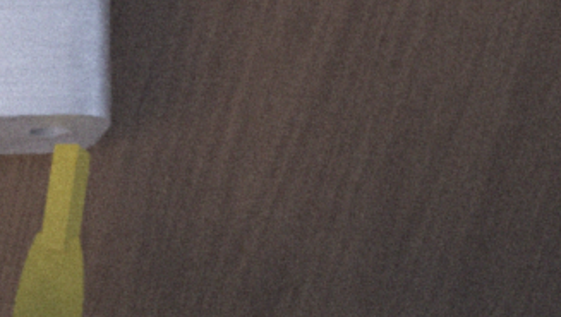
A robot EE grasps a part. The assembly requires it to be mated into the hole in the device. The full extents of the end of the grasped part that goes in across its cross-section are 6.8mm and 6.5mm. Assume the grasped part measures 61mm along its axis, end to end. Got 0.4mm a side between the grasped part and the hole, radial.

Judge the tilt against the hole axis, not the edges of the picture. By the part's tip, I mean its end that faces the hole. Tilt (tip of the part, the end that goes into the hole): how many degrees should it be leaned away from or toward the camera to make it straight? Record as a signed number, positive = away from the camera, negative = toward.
-14.5°

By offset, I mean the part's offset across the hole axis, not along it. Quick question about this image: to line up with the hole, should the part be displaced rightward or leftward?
It should be displaced leftward.

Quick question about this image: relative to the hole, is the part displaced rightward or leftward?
It's displaced rightward.

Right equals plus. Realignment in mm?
-4 mm

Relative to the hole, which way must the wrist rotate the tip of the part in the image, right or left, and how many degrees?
Left, 8.9 degrees

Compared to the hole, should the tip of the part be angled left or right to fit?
Left.
